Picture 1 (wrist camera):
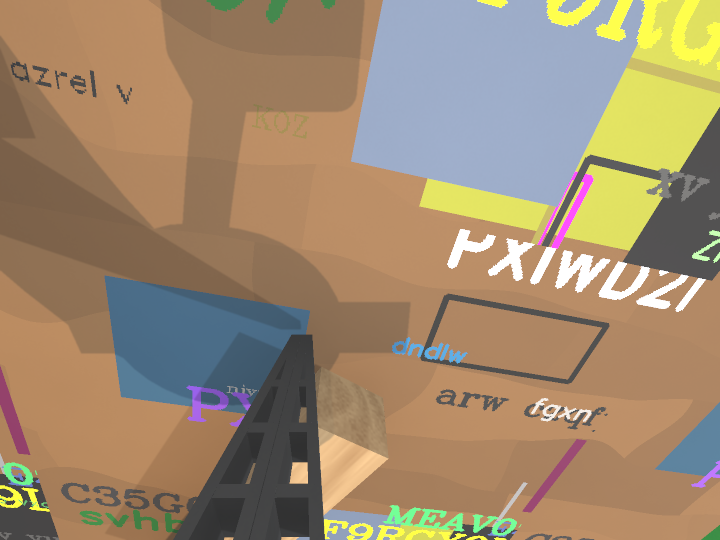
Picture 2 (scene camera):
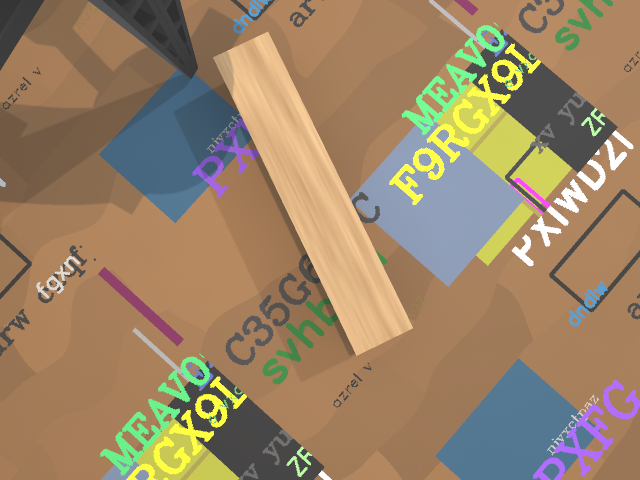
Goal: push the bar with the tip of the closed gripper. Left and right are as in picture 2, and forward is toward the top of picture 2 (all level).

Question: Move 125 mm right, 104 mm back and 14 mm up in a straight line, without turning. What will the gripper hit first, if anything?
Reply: The bar
